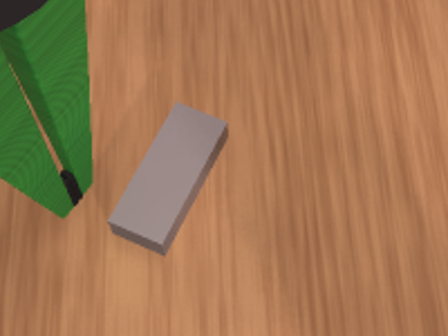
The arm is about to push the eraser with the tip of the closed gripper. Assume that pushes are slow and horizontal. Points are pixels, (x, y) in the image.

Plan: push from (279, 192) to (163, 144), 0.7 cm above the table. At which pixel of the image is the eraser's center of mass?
(170, 177)

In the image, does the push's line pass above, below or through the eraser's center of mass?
Above it

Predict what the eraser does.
It slides, and turns counterclockwise by about 25° (seen from above).
